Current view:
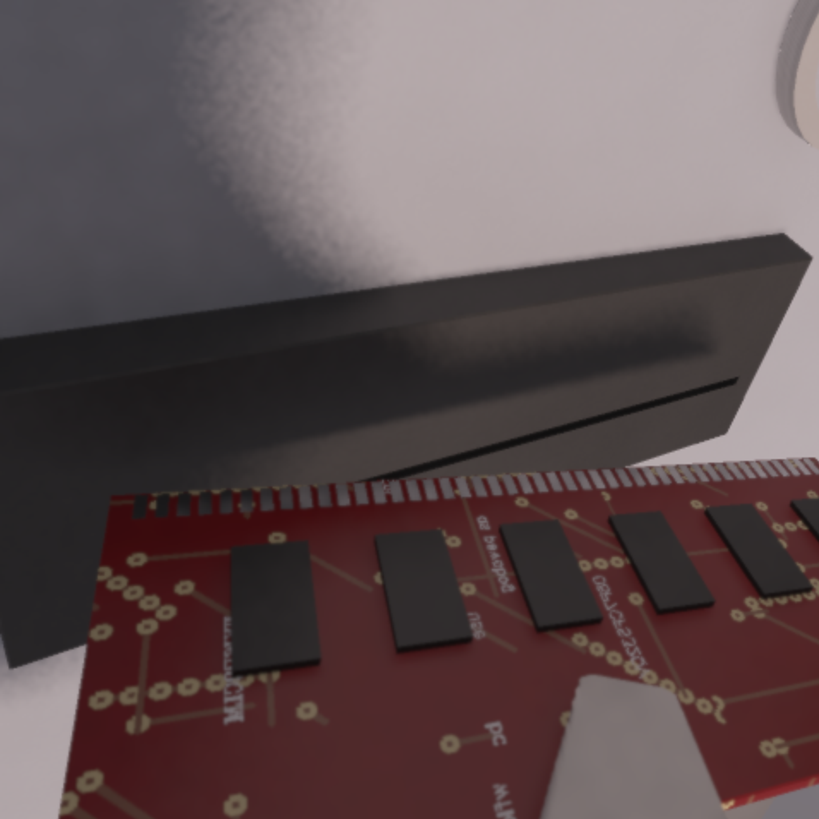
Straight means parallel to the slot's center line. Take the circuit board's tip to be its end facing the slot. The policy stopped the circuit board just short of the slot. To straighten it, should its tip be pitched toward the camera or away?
Its tip should be pitched toward the camera.

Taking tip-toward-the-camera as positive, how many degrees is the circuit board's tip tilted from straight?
-15 degrees

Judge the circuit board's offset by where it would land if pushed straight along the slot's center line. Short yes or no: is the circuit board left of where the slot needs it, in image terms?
Yes

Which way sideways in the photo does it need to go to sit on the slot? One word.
right

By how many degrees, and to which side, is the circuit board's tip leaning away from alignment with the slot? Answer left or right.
6 degrees, right

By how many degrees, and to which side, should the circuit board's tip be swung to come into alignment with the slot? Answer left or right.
6 degrees, left

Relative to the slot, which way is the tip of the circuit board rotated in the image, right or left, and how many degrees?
Right, 6 degrees

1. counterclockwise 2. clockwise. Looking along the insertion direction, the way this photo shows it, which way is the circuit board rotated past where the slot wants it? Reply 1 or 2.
2

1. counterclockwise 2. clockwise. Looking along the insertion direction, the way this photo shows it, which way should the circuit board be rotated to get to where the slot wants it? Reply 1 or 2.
1

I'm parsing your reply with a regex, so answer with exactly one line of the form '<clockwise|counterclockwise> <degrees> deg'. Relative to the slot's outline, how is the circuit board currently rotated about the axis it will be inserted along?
clockwise 3 deg

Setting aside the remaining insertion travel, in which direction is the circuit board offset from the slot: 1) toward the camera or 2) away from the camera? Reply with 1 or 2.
1

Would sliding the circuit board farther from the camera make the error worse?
No

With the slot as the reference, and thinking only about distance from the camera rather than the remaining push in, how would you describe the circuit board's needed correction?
Further from the camera
